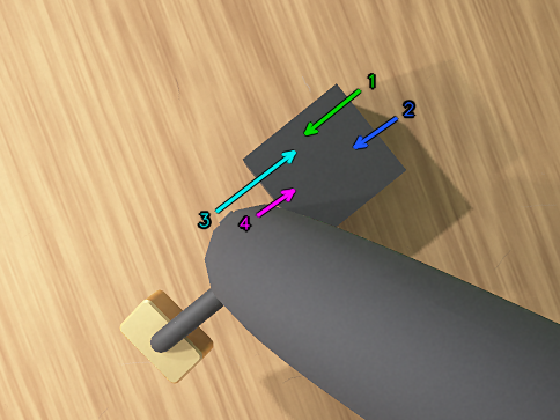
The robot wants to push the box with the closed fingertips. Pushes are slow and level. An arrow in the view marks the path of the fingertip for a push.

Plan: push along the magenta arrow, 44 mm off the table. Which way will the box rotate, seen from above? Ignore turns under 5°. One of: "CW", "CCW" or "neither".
neither
